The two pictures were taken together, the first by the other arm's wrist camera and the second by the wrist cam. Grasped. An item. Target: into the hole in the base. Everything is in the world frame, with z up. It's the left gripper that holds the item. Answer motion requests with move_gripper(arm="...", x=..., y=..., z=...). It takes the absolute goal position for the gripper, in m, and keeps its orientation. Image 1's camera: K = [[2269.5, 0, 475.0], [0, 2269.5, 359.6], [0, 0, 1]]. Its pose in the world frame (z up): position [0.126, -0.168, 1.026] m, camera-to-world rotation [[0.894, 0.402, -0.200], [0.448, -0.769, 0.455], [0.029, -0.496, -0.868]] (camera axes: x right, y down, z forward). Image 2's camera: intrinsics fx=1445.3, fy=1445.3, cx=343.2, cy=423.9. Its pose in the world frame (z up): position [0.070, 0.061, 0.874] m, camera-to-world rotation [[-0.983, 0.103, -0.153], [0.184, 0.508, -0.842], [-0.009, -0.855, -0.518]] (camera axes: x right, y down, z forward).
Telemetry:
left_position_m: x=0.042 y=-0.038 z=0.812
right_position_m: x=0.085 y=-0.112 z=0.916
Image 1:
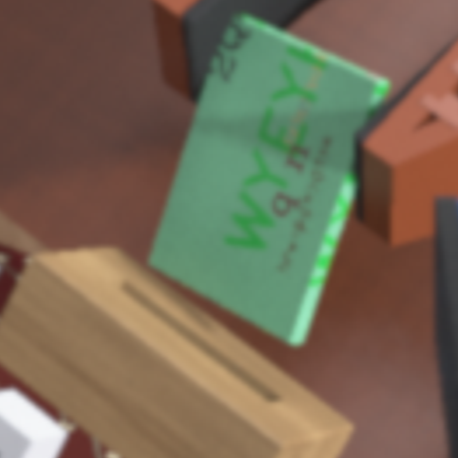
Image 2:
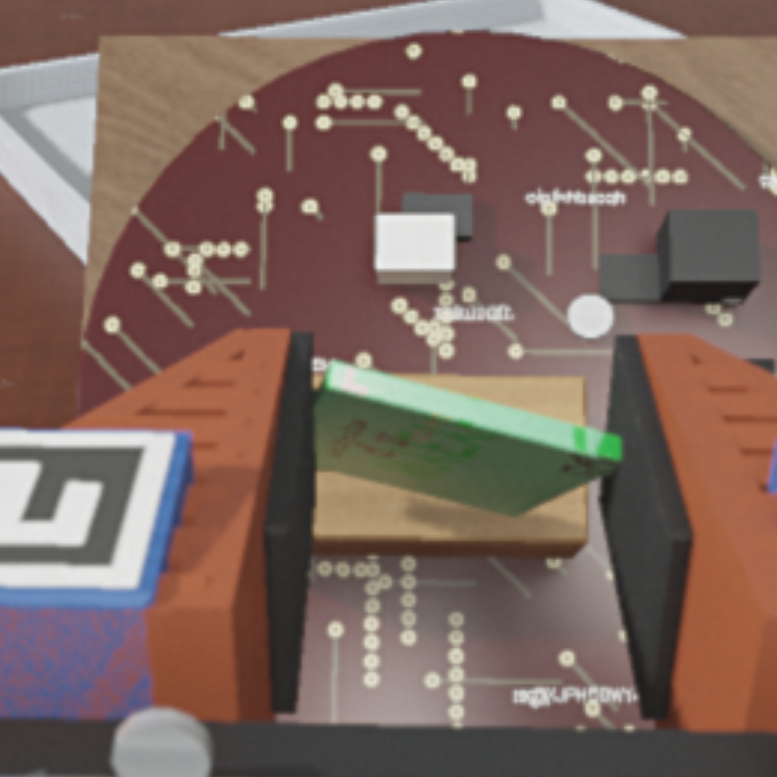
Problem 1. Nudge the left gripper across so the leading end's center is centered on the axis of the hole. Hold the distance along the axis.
move_gripper(arm="left", x=0.042, y=-0.040, z=0.814)

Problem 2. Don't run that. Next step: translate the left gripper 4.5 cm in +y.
move_gripper(arm="left", x=0.042, y=0.007, z=0.812)
